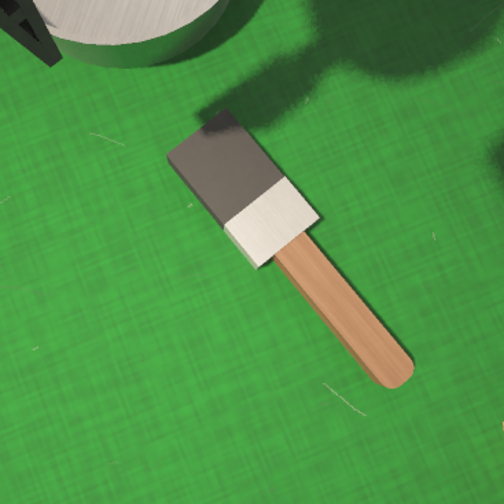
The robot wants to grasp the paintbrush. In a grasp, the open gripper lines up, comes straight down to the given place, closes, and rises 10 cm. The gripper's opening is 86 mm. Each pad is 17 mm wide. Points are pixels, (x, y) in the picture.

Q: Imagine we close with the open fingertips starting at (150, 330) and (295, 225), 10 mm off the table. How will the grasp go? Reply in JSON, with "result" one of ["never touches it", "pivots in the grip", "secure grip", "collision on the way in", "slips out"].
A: {"result": "collision on the way in"}
